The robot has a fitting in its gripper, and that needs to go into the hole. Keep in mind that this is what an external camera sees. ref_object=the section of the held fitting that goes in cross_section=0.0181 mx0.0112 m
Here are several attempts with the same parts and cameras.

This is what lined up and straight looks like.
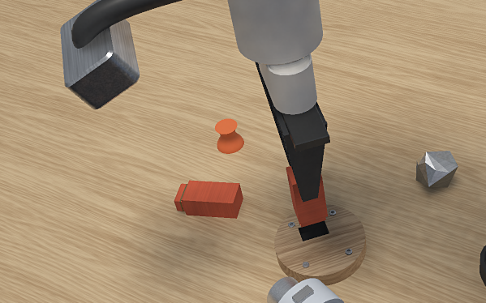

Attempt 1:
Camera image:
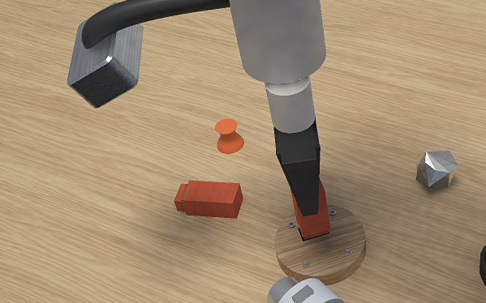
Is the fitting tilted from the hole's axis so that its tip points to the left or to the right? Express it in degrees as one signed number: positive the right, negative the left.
0
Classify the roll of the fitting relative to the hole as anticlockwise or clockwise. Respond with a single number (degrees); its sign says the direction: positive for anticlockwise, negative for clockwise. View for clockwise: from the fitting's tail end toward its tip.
0
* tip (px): [314, 230]
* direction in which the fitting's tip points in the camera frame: [0.09, 0.73, 0.68]

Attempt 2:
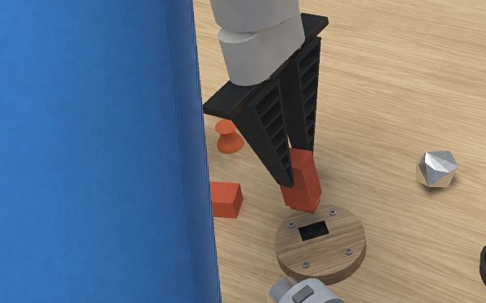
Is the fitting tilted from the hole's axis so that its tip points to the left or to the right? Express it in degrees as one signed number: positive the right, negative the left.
+4
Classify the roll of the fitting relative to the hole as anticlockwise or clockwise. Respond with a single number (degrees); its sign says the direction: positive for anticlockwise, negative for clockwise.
-39
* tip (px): [305, 205]
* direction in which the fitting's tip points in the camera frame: [0.16, 0.73, 0.66]

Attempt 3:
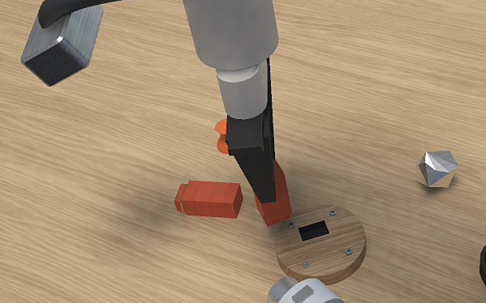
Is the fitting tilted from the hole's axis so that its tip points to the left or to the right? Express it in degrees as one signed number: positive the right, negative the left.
0
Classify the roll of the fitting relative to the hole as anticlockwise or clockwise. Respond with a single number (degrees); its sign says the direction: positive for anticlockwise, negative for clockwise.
+8
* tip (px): [276, 217]
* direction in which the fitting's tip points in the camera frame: [0.10, 0.75, 0.66]

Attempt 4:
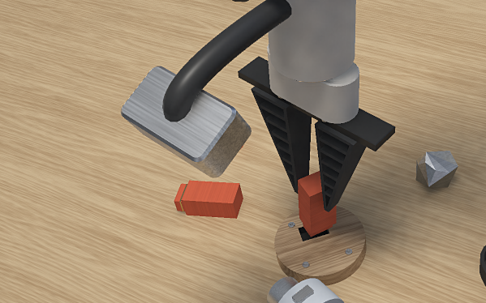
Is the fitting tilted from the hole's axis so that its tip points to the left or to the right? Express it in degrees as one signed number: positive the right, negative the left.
-5
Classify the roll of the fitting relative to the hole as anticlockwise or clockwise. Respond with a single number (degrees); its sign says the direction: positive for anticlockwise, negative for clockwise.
+13
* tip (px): [317, 226]
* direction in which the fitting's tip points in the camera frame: [0.01, 0.72, 0.69]

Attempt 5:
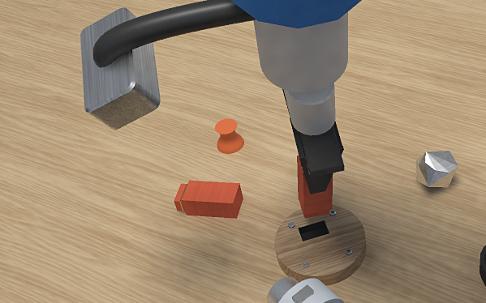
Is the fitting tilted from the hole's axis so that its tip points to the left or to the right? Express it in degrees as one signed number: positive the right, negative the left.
-6
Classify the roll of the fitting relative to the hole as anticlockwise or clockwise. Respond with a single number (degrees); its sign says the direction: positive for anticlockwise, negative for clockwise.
-1
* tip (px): [315, 210]
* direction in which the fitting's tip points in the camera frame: [-0.01, 0.78, 0.63]

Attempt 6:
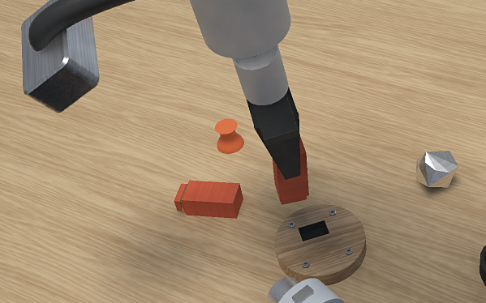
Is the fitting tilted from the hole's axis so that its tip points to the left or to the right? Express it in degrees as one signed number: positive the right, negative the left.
-4
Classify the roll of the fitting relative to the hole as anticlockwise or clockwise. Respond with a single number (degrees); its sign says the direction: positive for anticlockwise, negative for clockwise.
-2
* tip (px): [292, 196]
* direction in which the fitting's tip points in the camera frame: [0.03, 0.75, 0.66]

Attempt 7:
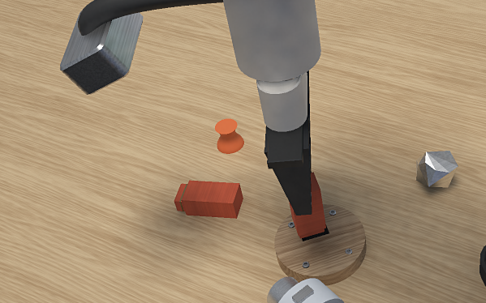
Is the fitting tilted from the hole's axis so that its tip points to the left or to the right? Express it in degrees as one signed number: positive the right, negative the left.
0
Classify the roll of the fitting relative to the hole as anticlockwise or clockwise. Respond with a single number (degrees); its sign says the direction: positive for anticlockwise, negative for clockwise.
0
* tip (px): [310, 229]
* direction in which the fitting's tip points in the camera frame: [0.09, 0.73, 0.68]
